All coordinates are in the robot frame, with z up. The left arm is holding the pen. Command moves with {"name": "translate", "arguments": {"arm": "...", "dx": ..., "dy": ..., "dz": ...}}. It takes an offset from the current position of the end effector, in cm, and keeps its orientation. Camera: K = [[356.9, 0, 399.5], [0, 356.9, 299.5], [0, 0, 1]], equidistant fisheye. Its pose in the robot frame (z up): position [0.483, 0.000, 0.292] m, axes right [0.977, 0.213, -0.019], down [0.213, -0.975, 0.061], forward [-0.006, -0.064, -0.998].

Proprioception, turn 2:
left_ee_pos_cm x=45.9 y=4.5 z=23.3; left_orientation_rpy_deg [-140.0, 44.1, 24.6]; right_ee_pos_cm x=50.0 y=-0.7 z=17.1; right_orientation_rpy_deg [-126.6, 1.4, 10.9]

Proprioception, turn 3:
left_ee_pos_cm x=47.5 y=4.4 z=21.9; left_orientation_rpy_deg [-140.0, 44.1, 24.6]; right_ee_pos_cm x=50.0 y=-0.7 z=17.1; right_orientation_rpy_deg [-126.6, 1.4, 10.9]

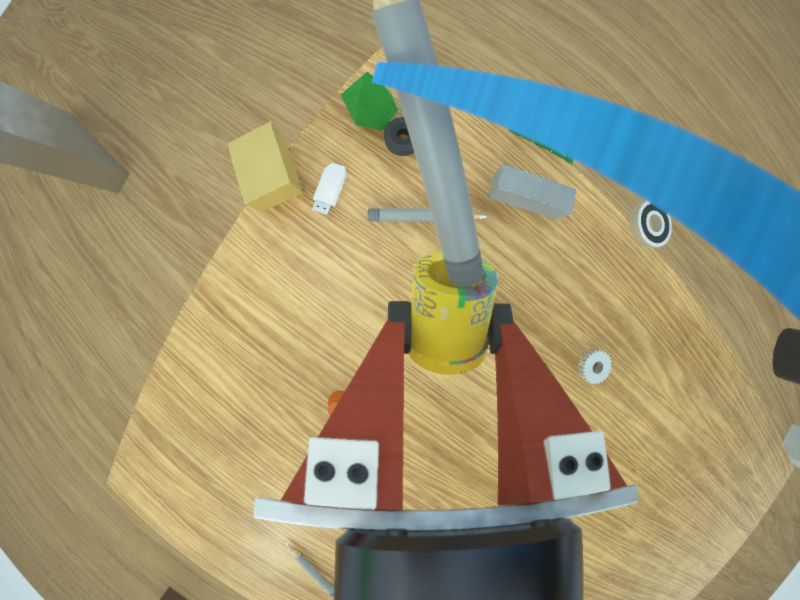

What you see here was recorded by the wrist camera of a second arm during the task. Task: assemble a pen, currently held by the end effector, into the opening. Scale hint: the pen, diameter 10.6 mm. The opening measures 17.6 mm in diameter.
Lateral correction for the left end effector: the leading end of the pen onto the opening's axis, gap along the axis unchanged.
{"name": "translate", "arguments": {"arm": "left", "dx": -0.3, "dy": 0.2, "dz": -0.5}}
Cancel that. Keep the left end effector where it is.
{"name": "translate", "arguments": {"arm": "left", "dx": 0.0, "dy": 0.0, "dz": 0.0}}
